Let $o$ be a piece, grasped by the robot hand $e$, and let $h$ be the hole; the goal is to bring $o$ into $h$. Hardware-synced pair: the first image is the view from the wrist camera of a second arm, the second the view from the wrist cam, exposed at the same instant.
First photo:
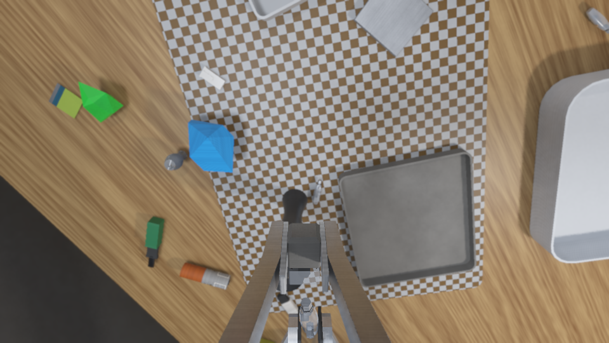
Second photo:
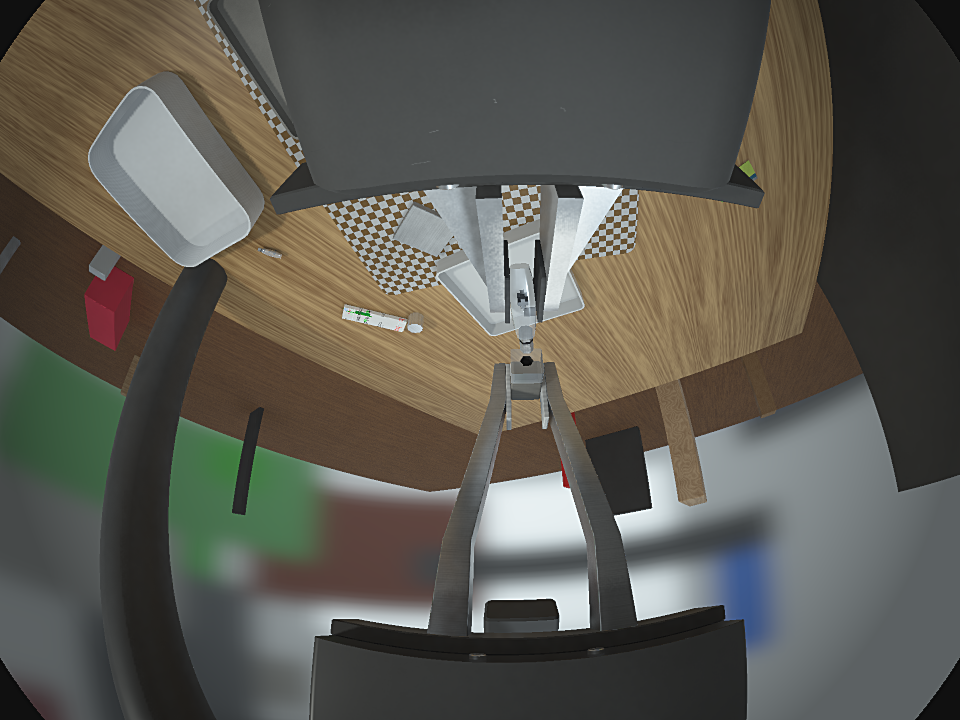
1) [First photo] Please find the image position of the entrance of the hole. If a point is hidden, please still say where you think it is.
(304, 273)
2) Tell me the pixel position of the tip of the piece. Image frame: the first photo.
(305, 302)
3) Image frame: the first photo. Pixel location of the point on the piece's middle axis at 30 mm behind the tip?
(310, 327)
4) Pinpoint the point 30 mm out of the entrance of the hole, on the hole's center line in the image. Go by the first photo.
(304, 319)
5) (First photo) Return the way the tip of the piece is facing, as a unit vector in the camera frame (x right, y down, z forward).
[-0.09, -0.73, -0.68]
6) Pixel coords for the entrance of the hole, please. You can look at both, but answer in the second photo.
(526, 360)
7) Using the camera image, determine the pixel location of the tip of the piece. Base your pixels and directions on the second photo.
(527, 350)
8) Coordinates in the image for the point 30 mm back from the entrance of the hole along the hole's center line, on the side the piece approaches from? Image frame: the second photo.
(530, 311)
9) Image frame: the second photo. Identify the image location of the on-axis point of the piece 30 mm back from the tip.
(520, 278)
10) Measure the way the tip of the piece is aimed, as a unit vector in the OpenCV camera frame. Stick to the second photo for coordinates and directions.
[0.14, 0.78, 0.61]
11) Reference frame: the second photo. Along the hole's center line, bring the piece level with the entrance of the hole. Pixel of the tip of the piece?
(525, 369)
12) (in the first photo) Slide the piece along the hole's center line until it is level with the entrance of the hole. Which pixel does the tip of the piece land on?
(305, 280)
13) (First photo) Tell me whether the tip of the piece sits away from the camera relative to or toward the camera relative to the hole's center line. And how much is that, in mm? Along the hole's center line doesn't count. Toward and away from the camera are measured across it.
toward, 4.3 mm
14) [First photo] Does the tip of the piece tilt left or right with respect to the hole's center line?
left
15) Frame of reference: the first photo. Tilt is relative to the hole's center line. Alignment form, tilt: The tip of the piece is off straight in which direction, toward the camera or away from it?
The tip is off straight by 16.5° toward the camera.
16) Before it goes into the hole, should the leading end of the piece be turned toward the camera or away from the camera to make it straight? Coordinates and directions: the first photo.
away
